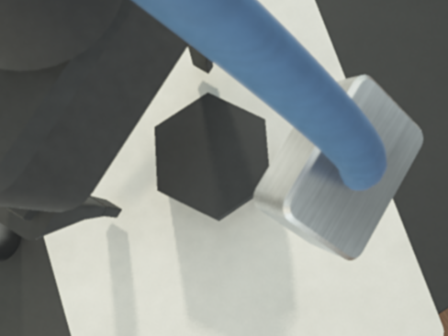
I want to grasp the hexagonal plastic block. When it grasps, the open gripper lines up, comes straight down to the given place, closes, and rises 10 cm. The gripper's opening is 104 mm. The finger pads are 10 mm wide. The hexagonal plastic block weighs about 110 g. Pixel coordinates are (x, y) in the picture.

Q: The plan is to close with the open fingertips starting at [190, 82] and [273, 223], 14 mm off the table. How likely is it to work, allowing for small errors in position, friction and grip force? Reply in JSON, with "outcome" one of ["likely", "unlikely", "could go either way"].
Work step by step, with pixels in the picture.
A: Way in: clear.
The fingers overlap it by 20 mm from their tips.
Width at the pads: 64 mm
Once gripped, the pads press on it head-on.
Weight: about 110 g
Center of mass: [213, 160], 12 mm horizontally from the middle of where it's gripped
The pads can hold that.
Answer: {"outcome": "likely"}
